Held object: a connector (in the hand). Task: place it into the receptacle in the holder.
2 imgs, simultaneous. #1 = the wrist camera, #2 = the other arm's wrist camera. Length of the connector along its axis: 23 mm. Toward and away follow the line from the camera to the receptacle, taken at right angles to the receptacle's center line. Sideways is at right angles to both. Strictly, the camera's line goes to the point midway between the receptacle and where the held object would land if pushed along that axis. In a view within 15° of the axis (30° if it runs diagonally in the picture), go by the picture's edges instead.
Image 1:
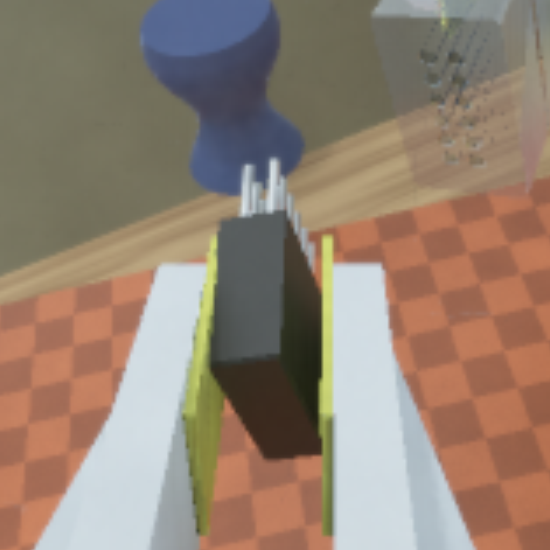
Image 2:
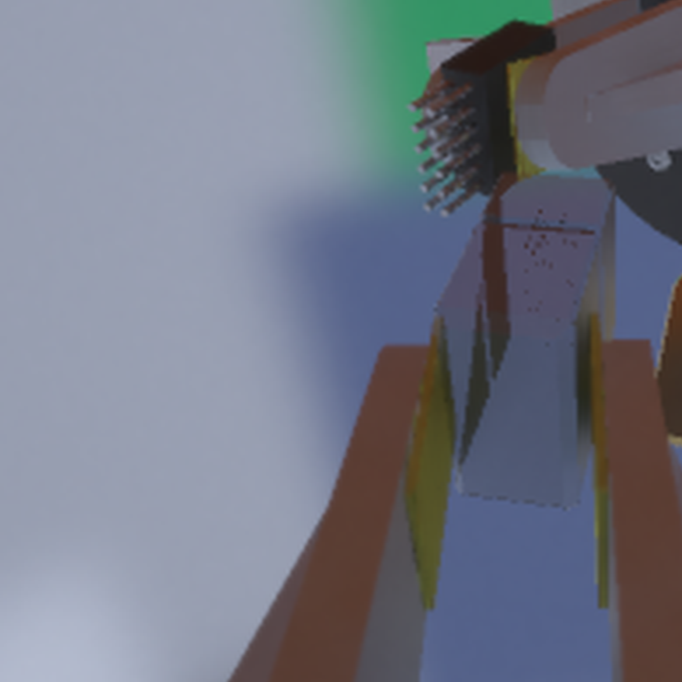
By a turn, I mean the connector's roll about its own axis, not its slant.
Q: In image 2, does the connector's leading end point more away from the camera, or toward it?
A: Toward
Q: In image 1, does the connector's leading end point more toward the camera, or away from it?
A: Away
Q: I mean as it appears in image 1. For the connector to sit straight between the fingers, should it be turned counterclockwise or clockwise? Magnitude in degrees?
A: Clockwise, 14°
